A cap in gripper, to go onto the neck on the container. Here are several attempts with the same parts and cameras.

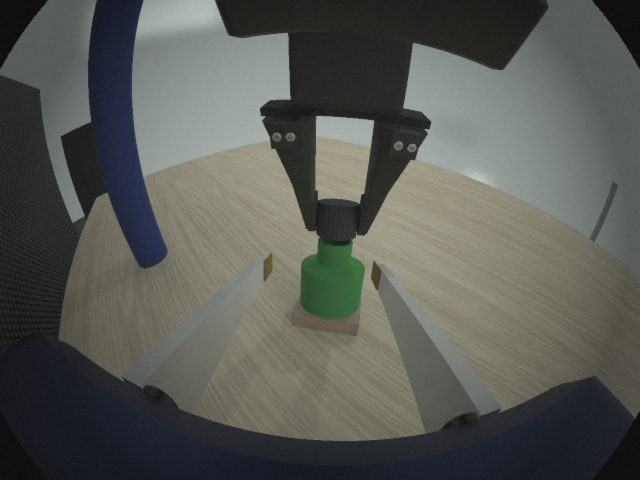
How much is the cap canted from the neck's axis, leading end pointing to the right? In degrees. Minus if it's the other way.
0
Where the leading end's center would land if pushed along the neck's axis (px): (335, 239)

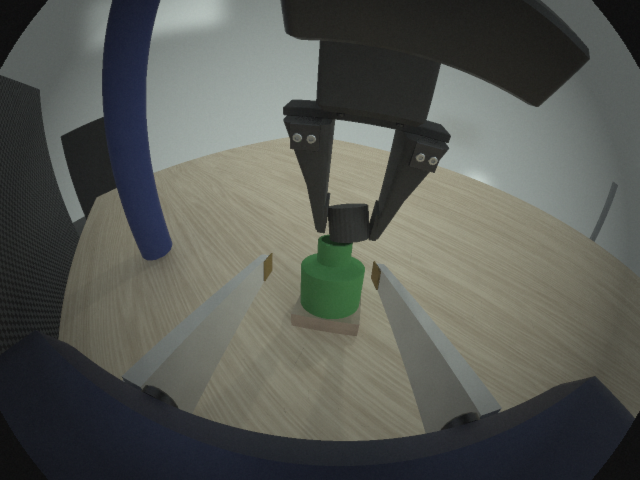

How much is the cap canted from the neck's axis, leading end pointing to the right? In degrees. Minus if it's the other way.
9
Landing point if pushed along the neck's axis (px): (349, 241)

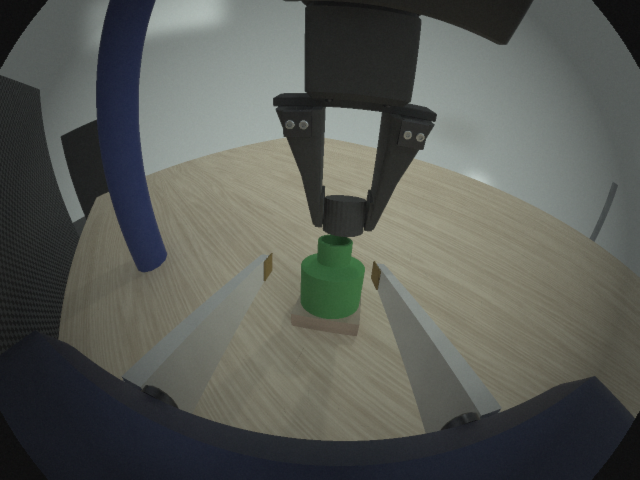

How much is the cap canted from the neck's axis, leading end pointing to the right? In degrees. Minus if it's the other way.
1
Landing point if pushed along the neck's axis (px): (341, 240)

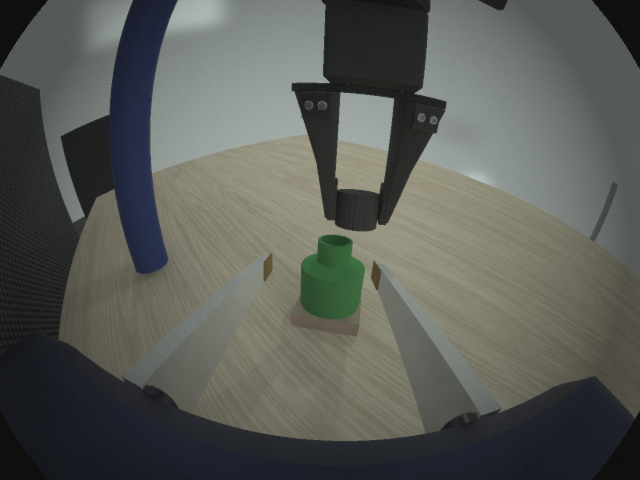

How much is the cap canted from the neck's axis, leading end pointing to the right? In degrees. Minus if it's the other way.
0
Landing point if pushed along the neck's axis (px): (353, 243)

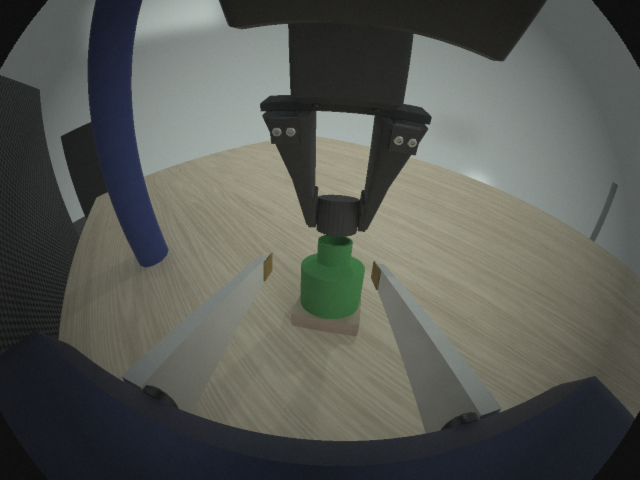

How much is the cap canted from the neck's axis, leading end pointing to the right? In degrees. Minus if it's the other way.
0
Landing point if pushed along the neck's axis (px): (335, 239)

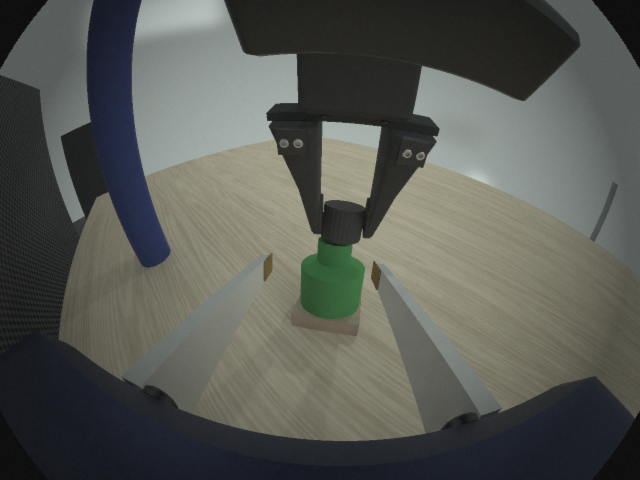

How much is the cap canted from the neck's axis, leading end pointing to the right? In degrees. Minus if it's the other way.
-4
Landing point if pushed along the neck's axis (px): (340, 240)

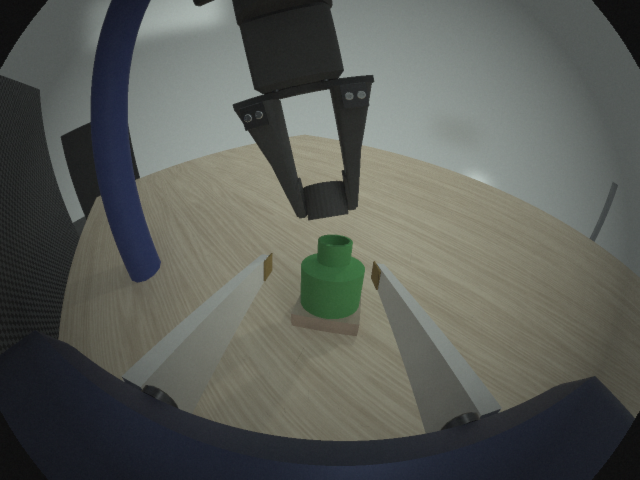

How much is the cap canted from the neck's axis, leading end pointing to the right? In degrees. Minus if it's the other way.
14
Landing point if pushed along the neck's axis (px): (326, 238)

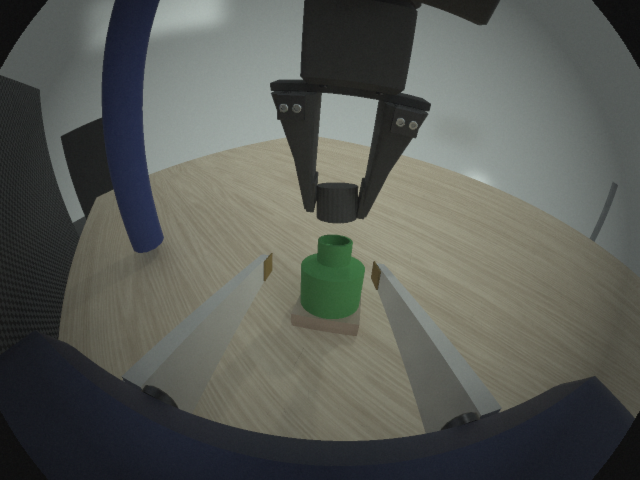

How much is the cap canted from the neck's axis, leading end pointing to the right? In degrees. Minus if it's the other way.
3
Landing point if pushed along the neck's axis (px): (335, 238)
